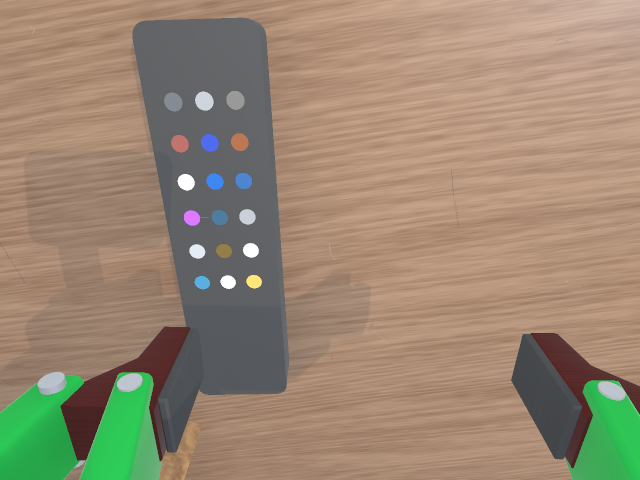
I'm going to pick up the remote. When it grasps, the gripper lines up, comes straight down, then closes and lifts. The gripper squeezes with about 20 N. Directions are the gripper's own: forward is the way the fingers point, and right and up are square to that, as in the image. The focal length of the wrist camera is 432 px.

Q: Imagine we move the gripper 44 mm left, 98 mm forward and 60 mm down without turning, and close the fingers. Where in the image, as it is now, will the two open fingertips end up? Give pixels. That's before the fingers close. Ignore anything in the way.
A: (176, 319) and (328, 322)

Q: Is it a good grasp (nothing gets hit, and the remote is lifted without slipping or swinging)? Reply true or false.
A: true
